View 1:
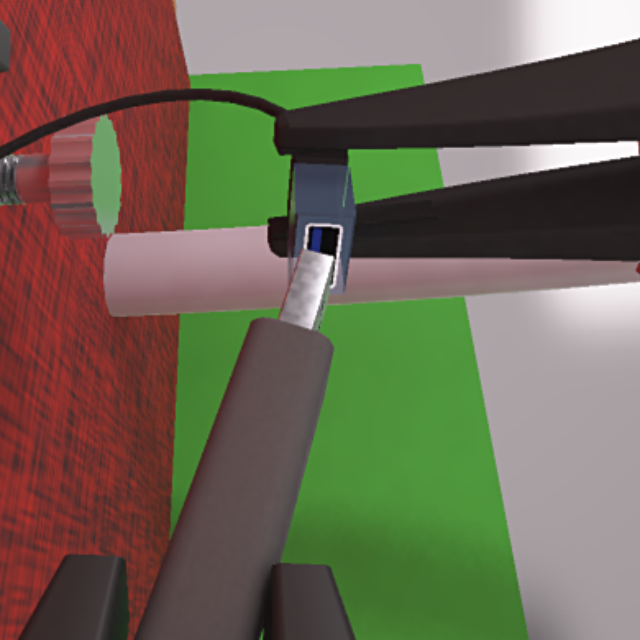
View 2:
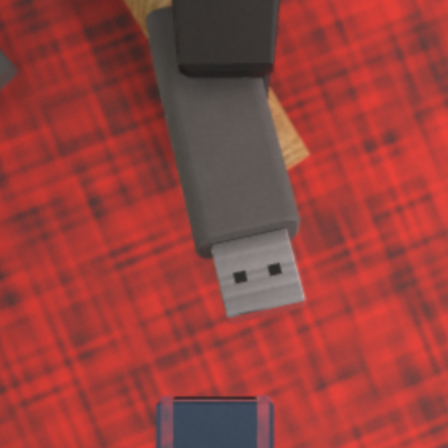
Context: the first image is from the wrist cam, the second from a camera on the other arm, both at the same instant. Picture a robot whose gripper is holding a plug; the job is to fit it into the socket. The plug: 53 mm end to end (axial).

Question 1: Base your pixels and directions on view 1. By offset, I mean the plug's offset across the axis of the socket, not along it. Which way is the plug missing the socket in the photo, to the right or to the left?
It's missing it to the left.
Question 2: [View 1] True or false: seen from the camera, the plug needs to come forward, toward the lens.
False
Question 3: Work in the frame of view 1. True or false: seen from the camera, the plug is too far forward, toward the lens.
True
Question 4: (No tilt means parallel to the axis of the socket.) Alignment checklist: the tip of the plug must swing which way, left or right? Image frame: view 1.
left
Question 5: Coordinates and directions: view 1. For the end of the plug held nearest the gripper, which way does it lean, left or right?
left
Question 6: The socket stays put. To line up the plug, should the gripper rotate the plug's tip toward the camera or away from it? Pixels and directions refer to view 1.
Rotate the tip 11° away from the camera.
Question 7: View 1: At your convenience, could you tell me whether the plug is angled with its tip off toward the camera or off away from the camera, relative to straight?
Toward
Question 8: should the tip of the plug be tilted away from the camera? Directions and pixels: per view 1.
yes
